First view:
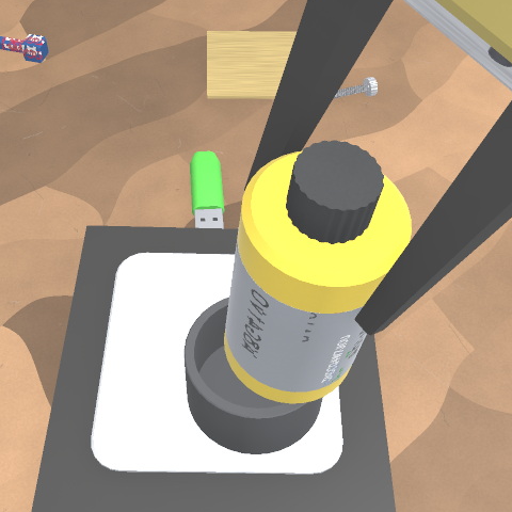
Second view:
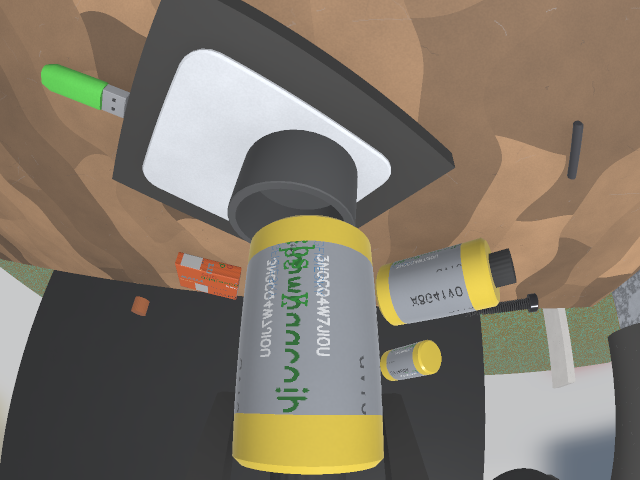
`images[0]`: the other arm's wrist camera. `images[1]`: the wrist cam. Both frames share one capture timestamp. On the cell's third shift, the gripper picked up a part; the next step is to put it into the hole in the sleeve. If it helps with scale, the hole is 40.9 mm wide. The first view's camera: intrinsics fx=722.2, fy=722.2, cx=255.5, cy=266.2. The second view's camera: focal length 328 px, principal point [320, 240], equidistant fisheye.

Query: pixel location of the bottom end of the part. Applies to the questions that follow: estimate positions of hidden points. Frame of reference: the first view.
[288, 345]

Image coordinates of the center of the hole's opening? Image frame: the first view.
[257, 350]

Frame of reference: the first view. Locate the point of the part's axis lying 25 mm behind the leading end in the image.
[300, 303]

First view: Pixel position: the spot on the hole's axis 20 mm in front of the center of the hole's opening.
[260, 315]

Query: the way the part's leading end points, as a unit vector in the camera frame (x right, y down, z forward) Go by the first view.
[-0.10, 0.55, 0.83]

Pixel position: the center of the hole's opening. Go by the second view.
[289, 226]

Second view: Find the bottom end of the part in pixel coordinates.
[310, 247]

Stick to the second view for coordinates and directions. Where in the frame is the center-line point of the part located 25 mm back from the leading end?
[309, 318]

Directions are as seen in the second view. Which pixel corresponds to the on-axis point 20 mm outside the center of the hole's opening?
[280, 275]

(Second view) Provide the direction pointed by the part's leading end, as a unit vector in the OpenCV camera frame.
[0.00, -0.84, 0.54]

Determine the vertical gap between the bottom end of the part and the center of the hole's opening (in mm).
10.8

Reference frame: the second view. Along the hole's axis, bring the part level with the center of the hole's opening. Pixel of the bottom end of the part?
[314, 221]

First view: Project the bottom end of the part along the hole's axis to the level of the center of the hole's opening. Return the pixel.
[285, 363]

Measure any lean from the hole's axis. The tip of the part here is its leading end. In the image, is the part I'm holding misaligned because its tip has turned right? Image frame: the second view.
No

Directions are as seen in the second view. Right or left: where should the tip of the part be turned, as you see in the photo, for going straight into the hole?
right

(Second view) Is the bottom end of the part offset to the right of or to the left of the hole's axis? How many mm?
8.3 mm right

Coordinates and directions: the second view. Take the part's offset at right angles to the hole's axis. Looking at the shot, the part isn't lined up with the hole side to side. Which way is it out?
Right

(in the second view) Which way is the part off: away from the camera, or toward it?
toward

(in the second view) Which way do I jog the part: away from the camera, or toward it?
away

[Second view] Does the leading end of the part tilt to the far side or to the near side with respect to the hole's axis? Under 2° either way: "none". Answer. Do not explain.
none

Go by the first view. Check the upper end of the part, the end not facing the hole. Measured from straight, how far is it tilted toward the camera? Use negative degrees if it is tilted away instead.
4°
